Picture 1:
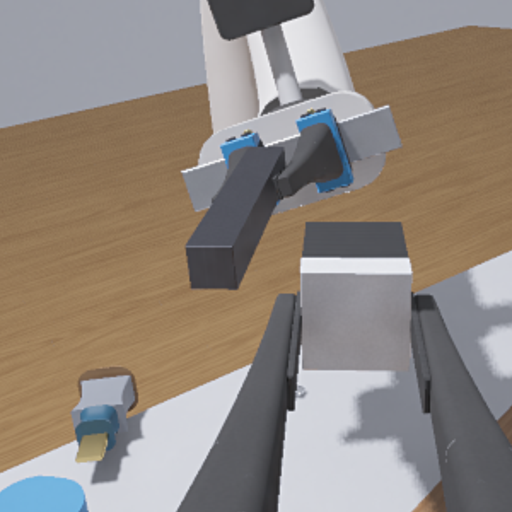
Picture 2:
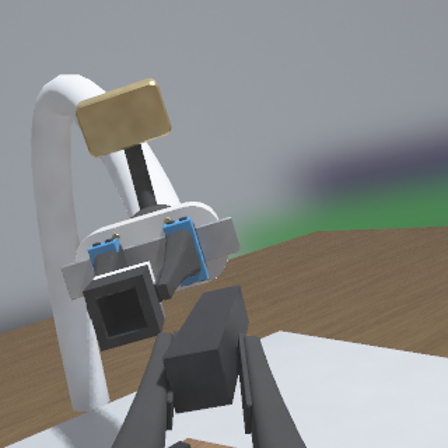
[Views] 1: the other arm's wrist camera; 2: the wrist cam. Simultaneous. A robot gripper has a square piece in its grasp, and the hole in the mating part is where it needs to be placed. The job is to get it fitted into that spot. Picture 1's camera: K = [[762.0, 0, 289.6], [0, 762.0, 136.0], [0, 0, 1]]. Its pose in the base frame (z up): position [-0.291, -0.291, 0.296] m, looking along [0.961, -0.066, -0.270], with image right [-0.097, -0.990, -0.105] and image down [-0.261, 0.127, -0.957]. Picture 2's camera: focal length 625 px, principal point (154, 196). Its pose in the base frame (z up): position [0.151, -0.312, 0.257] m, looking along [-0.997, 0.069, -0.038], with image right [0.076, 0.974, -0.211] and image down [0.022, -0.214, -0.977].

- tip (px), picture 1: (211, 268)
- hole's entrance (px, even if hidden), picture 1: (353, 265)
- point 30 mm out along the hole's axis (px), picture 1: (351, 224)
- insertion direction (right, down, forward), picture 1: [-0.06, 0.27, -0.96]
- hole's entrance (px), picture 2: (121, 313)
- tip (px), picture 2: (226, 307)
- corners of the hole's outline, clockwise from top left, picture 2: (96, 299), (135, 288), (147, 326), (108, 337)
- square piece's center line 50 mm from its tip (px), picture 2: (212, 342)
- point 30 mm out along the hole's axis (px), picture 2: (110, 334)
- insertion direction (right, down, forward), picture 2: [0.08, -0.07, 0.99]
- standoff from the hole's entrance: 11.2 mm
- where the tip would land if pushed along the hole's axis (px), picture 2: (225, 300)
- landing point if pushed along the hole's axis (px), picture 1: (204, 285)
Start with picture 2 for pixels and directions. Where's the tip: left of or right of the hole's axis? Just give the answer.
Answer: right
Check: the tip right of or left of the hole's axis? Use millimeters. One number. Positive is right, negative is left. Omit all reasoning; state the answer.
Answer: 41.6
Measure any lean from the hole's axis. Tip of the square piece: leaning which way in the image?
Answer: Right
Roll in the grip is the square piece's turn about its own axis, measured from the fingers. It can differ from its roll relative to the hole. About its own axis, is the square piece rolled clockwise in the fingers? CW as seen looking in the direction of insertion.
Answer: no
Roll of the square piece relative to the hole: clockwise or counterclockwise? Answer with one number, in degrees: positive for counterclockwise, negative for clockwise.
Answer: -3
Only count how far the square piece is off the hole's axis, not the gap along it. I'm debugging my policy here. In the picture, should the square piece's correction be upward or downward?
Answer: Downward
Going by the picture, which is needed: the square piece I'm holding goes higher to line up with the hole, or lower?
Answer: lower
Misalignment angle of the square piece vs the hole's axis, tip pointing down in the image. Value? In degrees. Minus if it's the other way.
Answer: 2
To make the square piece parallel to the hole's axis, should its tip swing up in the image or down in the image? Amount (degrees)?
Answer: up, 2°
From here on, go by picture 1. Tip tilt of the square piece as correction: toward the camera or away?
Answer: As correction, the tip should be tilted 5° toward the camera.
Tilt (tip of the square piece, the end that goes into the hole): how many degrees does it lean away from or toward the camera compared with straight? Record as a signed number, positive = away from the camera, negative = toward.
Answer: 5°
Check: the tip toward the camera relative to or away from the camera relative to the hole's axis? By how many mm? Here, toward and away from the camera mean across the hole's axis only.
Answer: away, 13.9 mm
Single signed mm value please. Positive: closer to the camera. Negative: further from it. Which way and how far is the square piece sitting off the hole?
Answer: -13.9
